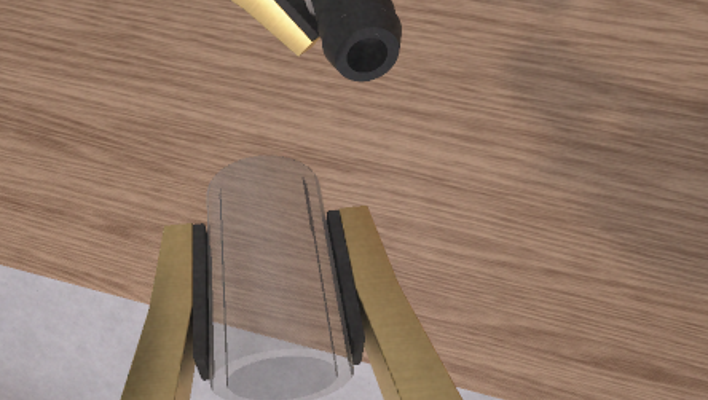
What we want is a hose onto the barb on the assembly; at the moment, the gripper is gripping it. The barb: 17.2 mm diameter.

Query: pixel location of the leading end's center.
(263, 194)
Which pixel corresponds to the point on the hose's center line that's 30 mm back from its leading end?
(277, 330)
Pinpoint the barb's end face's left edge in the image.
(335, 62)
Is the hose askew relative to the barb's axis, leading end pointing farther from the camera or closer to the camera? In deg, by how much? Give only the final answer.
0.0°
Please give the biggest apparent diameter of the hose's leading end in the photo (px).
113 px
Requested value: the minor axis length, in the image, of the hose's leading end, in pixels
73 px
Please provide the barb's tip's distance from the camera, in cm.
12.3 cm
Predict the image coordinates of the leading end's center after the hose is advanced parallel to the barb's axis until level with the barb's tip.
(255, 114)
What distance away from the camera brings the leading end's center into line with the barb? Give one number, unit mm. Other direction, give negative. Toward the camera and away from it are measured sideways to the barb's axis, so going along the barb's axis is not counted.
-9
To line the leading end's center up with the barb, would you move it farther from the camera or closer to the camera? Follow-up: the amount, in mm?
Closer, 9 mm
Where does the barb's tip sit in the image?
(367, 55)
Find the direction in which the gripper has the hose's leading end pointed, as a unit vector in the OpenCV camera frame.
[-0.09, -0.78, 0.62]
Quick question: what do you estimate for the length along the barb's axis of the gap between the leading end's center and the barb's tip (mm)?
24 mm
